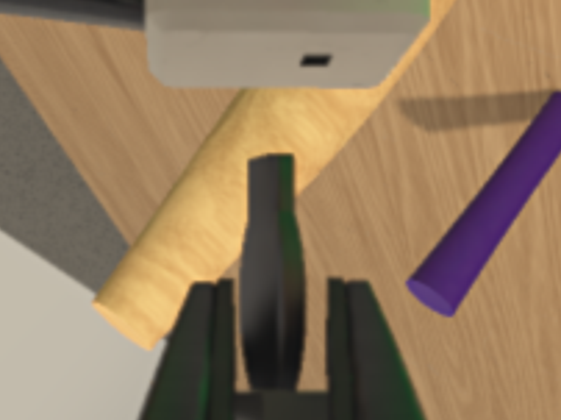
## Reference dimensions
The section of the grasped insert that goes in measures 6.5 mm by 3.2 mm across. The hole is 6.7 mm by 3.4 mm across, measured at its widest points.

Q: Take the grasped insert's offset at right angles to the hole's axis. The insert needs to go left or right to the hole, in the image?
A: Right
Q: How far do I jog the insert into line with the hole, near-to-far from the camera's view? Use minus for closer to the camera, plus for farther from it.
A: +3.6 mm
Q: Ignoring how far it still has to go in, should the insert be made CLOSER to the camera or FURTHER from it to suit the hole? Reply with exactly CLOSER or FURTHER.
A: FURTHER
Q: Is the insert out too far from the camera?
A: No
